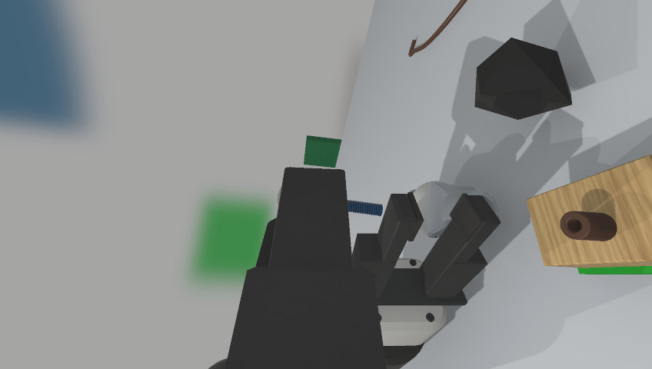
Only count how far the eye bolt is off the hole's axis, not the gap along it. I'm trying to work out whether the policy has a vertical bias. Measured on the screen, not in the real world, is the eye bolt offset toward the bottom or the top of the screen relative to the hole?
Top

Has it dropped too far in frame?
No

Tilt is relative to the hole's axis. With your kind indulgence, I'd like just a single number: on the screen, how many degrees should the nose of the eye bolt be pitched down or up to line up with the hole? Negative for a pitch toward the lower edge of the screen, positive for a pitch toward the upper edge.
+4°

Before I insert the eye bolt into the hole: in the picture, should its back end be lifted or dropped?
Dropped

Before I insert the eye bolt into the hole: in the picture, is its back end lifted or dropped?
Lifted

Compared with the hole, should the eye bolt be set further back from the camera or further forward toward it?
Further back

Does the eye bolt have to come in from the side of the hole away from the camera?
No

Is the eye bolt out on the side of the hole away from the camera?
No
